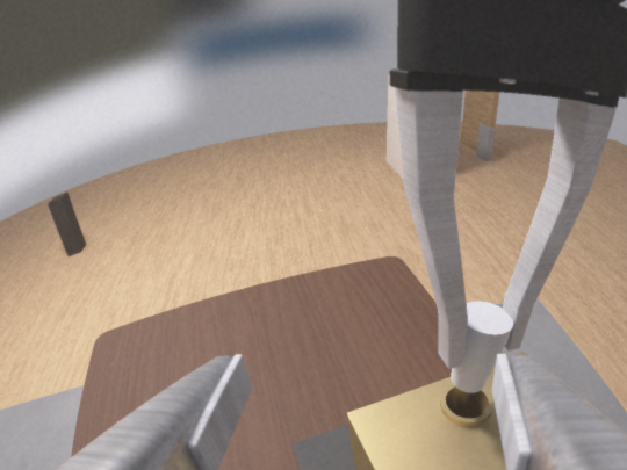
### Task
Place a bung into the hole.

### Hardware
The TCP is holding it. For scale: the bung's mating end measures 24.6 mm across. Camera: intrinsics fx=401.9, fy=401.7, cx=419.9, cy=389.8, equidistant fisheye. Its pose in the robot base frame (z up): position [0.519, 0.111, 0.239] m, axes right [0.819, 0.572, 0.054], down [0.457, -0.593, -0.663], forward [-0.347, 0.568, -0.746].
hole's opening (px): (467, 401)
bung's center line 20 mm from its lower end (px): (476, 352)
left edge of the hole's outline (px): (445, 396)
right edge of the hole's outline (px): (488, 405)
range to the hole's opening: 23.1 cm
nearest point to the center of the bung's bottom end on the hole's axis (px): (471, 379)
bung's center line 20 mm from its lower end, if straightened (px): (473, 353)
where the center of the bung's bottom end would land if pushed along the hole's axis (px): (463, 401)
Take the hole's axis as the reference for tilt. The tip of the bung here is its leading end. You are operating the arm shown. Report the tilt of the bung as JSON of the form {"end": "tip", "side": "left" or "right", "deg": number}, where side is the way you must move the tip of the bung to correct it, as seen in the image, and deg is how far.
{"end": "tip", "side": "right", "deg": 4}
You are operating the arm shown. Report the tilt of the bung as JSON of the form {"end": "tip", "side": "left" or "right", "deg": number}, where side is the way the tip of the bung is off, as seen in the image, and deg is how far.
{"end": "tip", "side": "left", "deg": 4}
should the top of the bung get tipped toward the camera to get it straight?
yes
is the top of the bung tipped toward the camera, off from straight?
no
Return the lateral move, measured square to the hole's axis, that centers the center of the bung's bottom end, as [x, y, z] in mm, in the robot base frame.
[1.5, 1.5, 0.0]
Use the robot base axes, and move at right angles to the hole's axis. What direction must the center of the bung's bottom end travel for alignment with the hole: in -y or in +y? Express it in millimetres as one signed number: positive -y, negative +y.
-1.5
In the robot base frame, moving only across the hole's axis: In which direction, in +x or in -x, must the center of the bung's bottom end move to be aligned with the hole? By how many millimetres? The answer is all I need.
1.5 mm +x
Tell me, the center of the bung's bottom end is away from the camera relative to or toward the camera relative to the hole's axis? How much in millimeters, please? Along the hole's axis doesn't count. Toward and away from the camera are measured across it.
0.9 mm toward
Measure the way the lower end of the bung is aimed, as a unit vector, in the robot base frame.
[-0.04, -0.07, -1.00]
